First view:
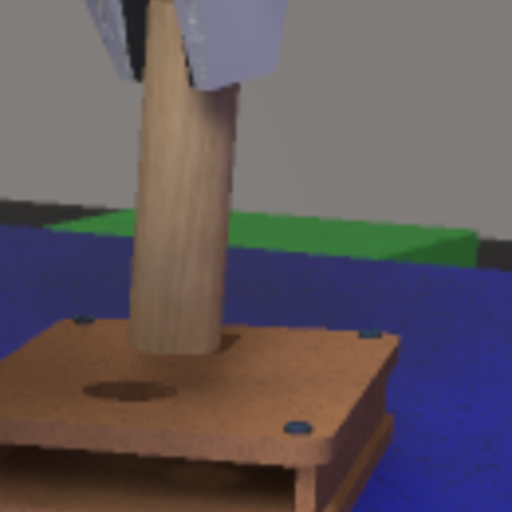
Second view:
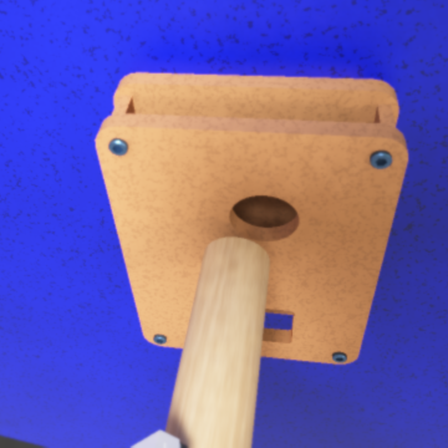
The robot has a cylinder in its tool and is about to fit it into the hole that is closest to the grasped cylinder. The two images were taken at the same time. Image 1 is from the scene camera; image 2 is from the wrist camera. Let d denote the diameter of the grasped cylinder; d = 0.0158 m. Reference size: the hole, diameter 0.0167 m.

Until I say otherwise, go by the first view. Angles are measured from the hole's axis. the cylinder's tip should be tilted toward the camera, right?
yes
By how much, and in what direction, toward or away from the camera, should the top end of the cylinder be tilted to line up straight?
3° away from the camera
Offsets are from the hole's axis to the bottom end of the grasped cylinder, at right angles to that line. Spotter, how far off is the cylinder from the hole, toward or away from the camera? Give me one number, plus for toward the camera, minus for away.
-4.7 mm
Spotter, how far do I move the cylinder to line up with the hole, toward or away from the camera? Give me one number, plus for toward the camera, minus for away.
+4.7 mm
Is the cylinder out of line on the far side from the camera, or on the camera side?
On the far side from the camera, 4.7 mm.
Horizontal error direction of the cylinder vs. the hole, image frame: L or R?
R
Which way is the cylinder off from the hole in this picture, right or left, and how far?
Right, 7.1 mm
